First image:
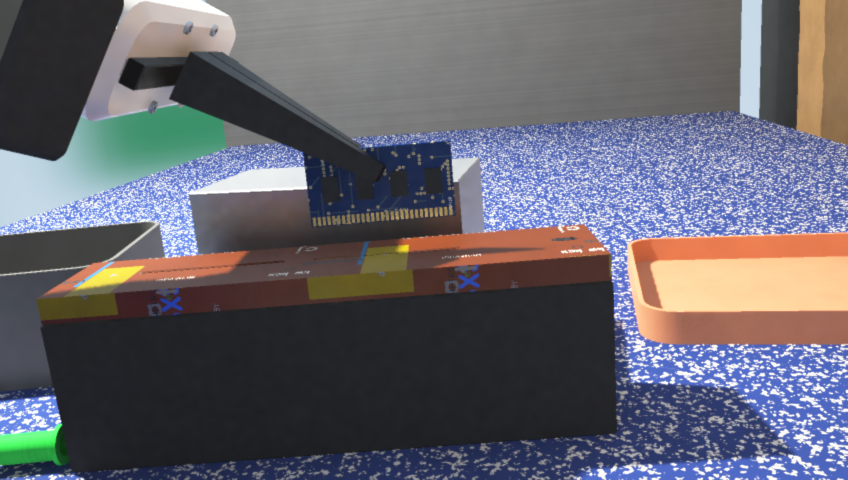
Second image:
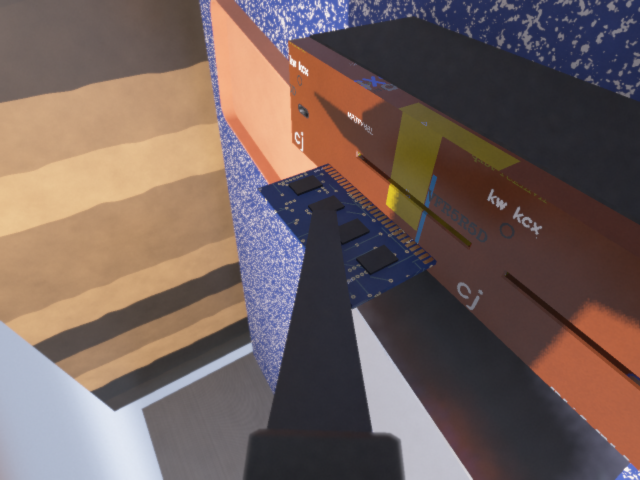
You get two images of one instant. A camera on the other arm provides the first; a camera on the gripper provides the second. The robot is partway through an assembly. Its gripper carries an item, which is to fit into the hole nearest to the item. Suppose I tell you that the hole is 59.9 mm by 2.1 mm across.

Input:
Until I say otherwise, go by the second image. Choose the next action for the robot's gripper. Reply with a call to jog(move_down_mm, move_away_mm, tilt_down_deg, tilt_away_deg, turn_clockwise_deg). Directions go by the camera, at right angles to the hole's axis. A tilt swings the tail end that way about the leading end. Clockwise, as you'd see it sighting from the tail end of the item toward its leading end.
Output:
jog(-0.1, -0.1, -1, -1, 0)
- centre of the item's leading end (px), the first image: (383, 221)
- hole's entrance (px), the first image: (387, 253)
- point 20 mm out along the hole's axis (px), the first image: (382, 206)
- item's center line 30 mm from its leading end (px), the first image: (376, 148)
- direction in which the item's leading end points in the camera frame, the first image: [0.08, 0.97, 0.23]
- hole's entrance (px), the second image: (405, 194)
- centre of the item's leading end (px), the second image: (375, 207)
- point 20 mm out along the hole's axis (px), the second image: (360, 212)
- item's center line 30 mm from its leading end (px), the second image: (299, 239)
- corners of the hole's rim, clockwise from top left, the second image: (357, 152), (468, 242), (467, 247), (357, 157)
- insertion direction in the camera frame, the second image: [0.85, -0.36, 0.38]
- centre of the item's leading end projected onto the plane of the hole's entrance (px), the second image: (405, 194)
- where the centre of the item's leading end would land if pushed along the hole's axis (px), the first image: (387, 253)
